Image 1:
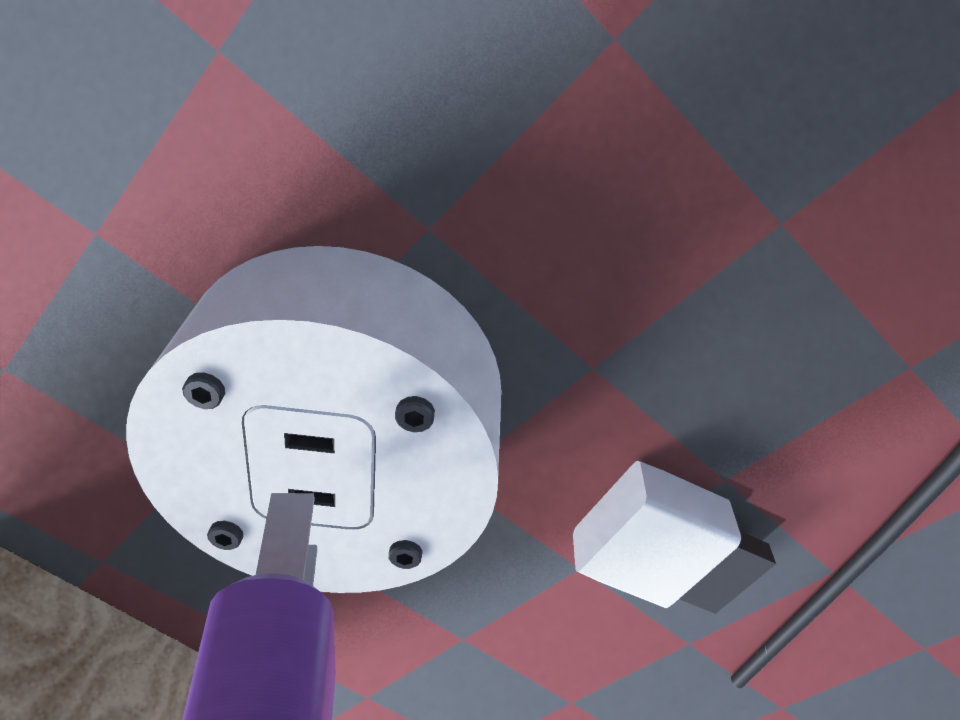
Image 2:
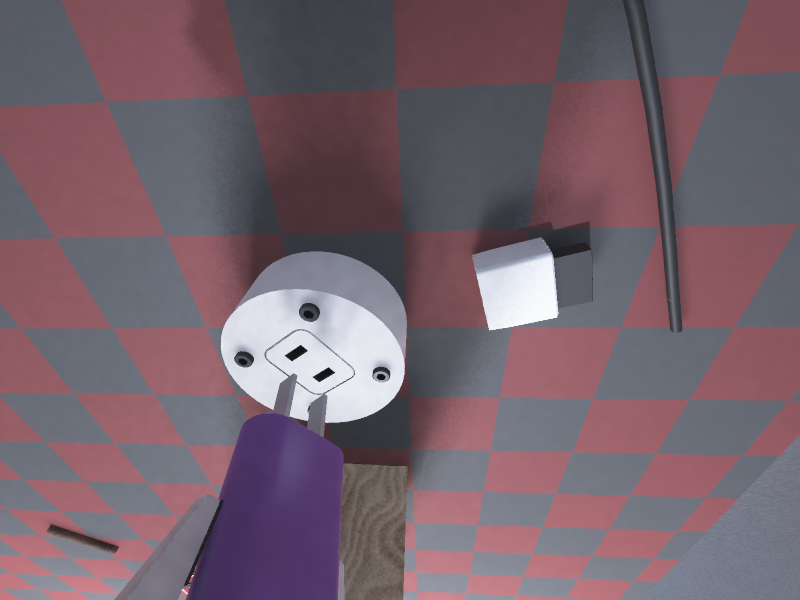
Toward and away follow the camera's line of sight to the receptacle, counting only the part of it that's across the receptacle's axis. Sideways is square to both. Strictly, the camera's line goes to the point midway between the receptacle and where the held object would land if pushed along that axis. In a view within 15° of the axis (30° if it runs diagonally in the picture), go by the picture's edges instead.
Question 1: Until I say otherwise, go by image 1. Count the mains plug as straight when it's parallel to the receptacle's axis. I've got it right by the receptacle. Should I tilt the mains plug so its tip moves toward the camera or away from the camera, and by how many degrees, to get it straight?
Tip away from the camera, 2°

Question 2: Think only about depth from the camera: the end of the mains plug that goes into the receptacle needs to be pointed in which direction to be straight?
Away from the camera

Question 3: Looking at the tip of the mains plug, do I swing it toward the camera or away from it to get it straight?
Away

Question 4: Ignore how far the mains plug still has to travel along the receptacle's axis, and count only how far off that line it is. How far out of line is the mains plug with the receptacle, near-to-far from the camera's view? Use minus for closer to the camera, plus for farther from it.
+0.9 mm

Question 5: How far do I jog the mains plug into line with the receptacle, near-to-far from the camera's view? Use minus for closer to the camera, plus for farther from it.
-0.9 mm

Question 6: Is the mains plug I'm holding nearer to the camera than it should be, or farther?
It's farther than it should be.

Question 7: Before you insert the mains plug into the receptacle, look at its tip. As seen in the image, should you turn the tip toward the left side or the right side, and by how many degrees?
The right side, 8 degrees
